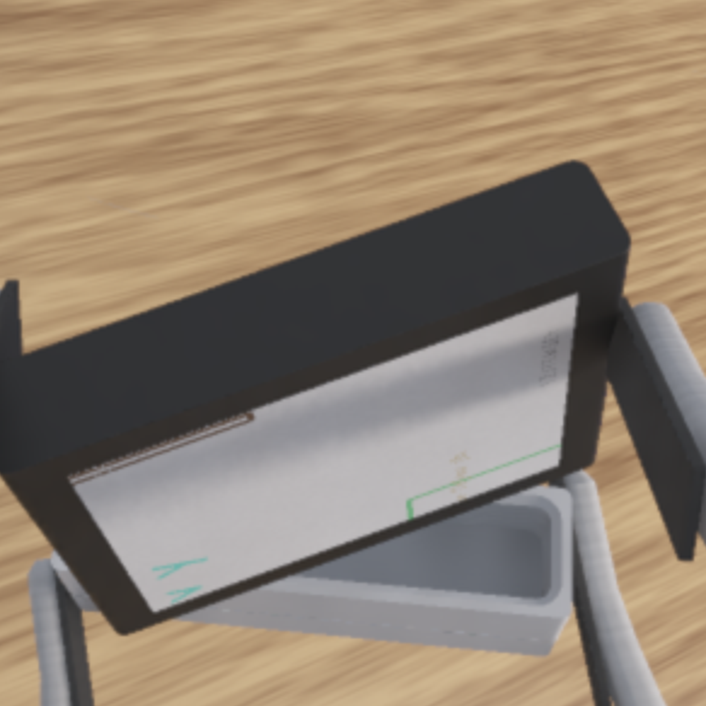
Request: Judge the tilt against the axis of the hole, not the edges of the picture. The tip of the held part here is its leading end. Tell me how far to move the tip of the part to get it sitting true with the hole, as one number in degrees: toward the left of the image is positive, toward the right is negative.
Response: 4°
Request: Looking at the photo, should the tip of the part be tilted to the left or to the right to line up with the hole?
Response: To the left.
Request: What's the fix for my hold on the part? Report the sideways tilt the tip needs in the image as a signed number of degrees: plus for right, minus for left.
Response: -4°
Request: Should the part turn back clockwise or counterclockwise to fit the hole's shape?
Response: clockwise
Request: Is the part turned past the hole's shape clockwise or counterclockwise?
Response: counterclockwise
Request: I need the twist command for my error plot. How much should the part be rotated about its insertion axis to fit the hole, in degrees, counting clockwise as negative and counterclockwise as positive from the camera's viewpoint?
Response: -25°
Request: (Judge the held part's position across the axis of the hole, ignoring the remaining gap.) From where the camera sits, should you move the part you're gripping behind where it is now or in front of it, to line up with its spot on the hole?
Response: Behind
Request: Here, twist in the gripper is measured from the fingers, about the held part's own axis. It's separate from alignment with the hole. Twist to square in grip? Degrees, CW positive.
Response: +21°
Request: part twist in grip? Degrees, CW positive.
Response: -21°
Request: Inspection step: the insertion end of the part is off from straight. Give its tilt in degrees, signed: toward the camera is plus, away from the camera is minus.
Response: 3°
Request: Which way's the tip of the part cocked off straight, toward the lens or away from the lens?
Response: Toward
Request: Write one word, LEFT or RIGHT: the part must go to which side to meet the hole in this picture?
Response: LEFT
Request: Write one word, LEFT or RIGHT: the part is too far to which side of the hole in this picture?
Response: RIGHT
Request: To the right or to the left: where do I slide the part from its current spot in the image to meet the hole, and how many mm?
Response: To the left, 5 mm
